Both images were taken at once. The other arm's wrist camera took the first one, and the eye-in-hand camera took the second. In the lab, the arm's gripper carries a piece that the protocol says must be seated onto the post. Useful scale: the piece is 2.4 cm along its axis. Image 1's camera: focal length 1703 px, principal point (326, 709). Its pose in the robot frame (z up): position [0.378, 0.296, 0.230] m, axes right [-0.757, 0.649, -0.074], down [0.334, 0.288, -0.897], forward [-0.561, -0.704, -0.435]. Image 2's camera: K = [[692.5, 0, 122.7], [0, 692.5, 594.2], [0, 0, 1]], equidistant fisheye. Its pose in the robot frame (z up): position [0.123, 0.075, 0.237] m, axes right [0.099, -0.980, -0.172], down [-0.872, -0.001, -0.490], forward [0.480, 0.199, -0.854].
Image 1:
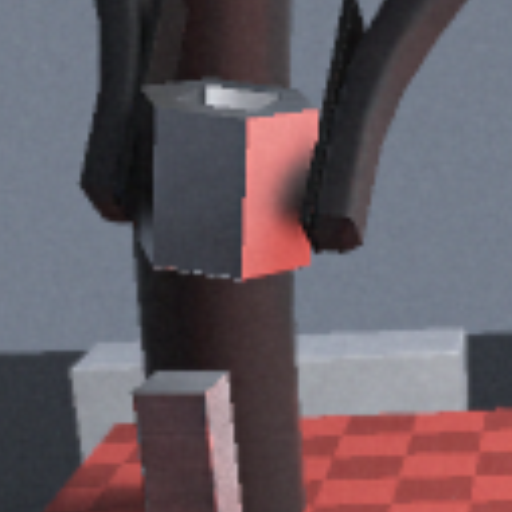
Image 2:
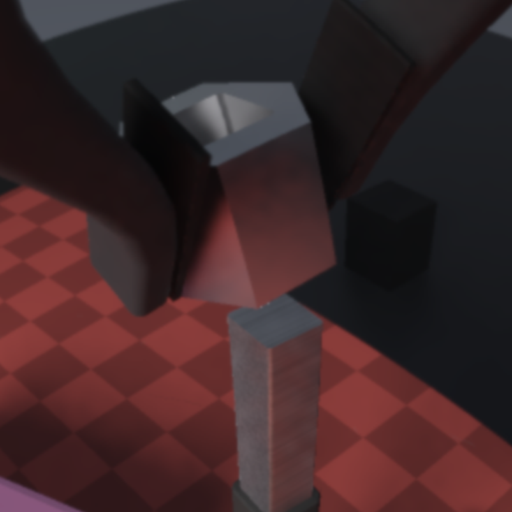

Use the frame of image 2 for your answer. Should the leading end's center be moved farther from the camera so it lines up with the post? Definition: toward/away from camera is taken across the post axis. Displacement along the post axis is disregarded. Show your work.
Image 2: leading end at (248, 253), post at (274, 318)
Image 1: leading end at (223, 253), post at (180, 381)
Let g be the gap along the axis, d the offset away from image 2's camera, and s the offset to the right in image 2
s ≈ -3.9 mm
In image 2 it looks 10.2 mm out along the axis: 0.79 g + 0.61 d + 0.01 s = 10.2
In image 1 it looks 19.0 mm out along the axis: 0.97 g - 0.14 d + 0.21 s = 19.0
Solving: g = 19.3 mm, d = -8.2 mm
Final answer: yes

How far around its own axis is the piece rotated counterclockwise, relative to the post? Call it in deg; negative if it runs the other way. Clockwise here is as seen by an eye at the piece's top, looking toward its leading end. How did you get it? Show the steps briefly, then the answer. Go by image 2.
Across its leading end, its midline runs from (175, 294) to (314, 217)
Matched to the post, that would run from (177, 295) to (313, 215)
So it's rolled about 2° clockwise
Final answer: -2

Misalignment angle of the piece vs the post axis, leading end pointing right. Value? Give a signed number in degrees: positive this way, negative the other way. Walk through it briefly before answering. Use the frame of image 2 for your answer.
Leading end at (248, 253)
20 mm back along its center line: (215, 141)
If it were straight, that would be at (238, 135)
The difference has a component of 23.1 px left
At about 7.44 px/mm, that's 23.1 / 7.44 = 3.1 mm
Its top leans asin(3.1 / 20) = 9° that way, so its leading end points right
Final answer: 9

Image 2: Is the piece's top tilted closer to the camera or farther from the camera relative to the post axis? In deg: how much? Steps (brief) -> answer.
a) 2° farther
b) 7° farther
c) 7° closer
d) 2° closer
If it were straight, the piece would be seen about 57° from end-on
It's seen about 55° from end-on
Its top leans 57 - 55 = 2° closer to the camera, so its leading end points farther from the camera
Final answer: d

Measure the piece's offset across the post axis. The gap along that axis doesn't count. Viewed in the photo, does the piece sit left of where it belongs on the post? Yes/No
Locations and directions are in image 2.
Yes

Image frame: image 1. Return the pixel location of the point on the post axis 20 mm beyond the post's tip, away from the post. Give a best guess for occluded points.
(166, 256)

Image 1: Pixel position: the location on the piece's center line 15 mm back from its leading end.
(226, 156)

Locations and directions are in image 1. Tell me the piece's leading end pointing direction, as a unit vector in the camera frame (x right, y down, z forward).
[-0.07, 0.86, 0.51]

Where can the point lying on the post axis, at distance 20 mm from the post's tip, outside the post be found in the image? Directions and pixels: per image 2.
(271, 223)

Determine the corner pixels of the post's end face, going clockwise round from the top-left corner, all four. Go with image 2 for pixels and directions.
(225, 314), (280, 289), (324, 322), (268, 349)

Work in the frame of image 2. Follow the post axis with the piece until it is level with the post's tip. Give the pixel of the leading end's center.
(253, 347)

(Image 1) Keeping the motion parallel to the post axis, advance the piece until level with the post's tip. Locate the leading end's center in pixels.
(234, 374)
